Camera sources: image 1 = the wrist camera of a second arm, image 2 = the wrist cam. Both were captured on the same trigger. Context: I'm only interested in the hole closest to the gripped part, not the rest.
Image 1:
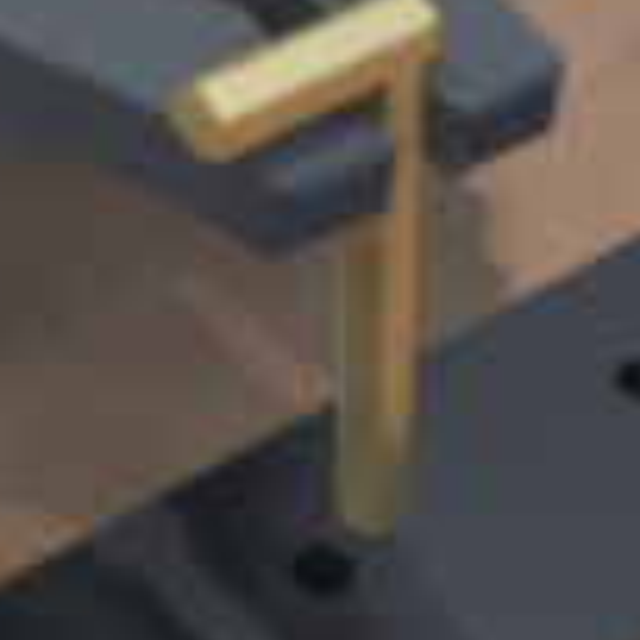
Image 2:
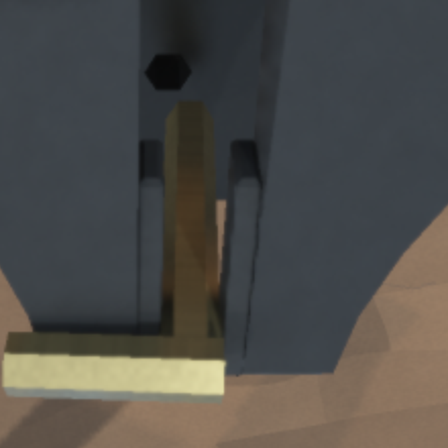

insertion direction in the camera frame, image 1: [-0.03, 0.79, 0.61]
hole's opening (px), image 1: (322, 570)
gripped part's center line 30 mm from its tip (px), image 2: (189, 317)
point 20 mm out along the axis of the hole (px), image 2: (174, 195)
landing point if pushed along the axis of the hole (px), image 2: (187, 86)
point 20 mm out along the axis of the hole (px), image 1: (354, 342)
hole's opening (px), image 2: (168, 72)
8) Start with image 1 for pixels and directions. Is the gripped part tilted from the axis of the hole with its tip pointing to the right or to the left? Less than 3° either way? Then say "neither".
right
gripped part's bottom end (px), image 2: (189, 118)
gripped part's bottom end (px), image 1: (371, 511)
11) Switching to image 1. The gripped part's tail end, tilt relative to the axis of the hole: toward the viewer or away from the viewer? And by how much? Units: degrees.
away, 1.3°
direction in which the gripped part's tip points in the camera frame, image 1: [0.05, 0.81, 0.58]
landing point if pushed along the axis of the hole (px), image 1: (361, 573)
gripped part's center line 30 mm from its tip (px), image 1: (379, 122)
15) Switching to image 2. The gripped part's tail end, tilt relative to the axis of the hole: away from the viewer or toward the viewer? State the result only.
toward
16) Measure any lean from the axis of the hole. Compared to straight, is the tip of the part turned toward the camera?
No
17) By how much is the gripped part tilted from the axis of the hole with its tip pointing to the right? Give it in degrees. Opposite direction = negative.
2.3
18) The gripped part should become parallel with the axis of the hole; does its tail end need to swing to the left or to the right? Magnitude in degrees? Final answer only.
right, 2.3°
